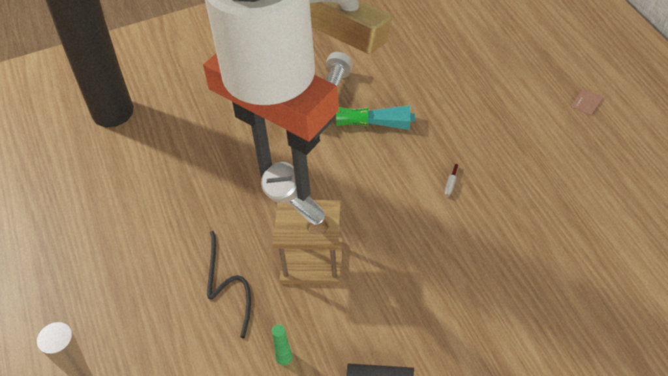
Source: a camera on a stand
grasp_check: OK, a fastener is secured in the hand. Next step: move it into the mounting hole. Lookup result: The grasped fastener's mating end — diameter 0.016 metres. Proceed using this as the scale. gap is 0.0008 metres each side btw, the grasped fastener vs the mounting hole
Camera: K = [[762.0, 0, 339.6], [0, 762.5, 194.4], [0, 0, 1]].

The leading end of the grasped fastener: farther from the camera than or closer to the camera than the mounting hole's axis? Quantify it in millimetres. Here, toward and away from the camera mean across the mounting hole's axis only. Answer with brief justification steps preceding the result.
Bottom at (316, 216), mounting hole at (317, 225)
Gap along the axis ≈ 3.7 mm
Pushed straight in, it lands at (316, 218)
Its miss has a component of 6.9 px farther from the camera
Scale that way ≈ 0.92 px/mm
Offset = 6.9 / 0.92 = 7.5 mm
Answer: 7.5 mm farther

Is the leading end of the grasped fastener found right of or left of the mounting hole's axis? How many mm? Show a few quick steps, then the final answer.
Bottom at (316, 216), mounting hole at (317, 225)
Gap along the axis ≈ 3.7 mm
Pushed straight in, it lands at (316, 218)
Its miss has a component of 0.1 px left
Scale that way ≈ 1.13 px/mm
Offset = 0.1 / 1.13 = 0.1 mm
Answer: 0.1 mm left

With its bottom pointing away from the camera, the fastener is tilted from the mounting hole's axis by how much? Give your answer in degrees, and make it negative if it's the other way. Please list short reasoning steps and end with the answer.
Bottom at (316, 216)
50 mm back along its center line: (298, 199)
If it were straight, that would be at (312, 181)
The difference has a component of 13.2 px closer to the camera
At about 0.95 px/mm, that's 13.2 / 0.95 = 13.9 mm
Its top leans asin(13.9 / 50) = 16° that way, so its bottom points farther from the camera
Answer: +16

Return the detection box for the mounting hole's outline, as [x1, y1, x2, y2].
[307, 217, 327, 233]

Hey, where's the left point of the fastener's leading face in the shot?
(308, 217)

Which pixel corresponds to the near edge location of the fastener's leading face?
(317, 223)

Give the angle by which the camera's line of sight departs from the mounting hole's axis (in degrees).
35

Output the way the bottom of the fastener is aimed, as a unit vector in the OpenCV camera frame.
[0.27, 0.31, 0.91]

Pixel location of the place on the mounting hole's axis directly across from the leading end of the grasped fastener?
(317, 223)

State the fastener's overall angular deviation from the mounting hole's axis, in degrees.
22
